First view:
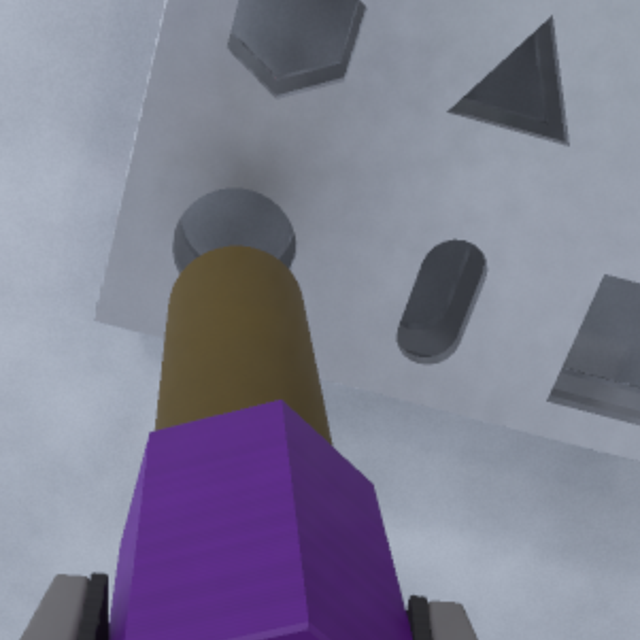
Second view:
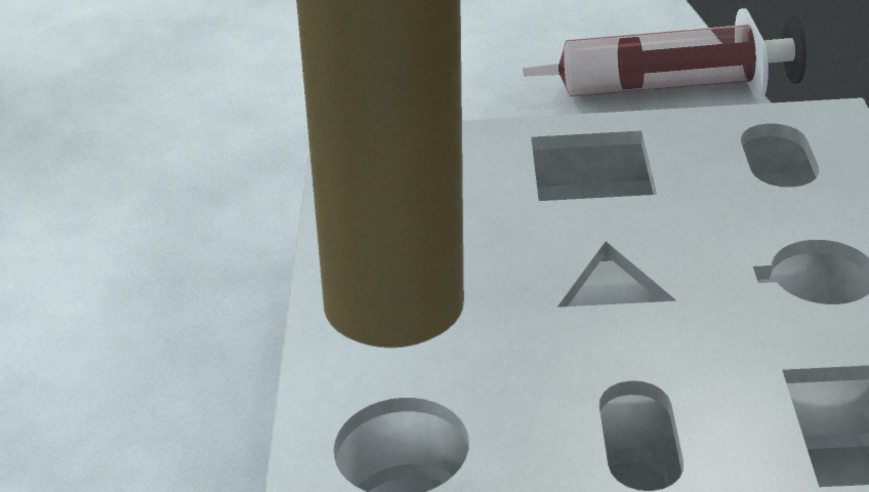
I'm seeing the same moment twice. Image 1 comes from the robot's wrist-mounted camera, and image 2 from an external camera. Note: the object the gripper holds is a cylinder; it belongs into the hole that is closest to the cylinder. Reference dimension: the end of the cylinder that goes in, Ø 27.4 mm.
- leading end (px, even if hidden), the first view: (236, 308)
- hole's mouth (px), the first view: (234, 248)
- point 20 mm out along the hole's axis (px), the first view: (231, 279)
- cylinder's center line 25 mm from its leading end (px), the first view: (238, 357)
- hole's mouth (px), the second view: (401, 445)
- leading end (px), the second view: (394, 307)
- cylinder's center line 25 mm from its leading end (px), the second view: (388, 200)
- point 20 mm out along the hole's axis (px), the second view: (393, 376)
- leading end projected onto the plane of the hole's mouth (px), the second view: (408, 442)
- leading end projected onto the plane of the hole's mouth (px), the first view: (241, 247)
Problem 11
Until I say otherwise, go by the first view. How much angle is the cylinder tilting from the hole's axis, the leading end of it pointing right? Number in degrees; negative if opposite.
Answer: -3
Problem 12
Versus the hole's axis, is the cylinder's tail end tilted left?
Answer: no
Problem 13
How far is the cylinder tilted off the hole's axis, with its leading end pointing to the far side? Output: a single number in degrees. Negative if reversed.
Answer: 2
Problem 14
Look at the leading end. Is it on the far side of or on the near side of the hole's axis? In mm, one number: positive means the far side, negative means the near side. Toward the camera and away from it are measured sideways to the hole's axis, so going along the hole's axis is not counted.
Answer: 0
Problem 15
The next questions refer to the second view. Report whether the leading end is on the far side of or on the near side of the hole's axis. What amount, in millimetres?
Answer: 1 mm to the far side
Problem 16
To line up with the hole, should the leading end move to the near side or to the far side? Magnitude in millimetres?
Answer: 1 mm to the near side
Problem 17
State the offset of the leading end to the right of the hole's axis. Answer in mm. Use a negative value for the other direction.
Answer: 2
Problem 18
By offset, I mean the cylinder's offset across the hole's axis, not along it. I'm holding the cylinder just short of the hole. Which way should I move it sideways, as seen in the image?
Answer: Left.
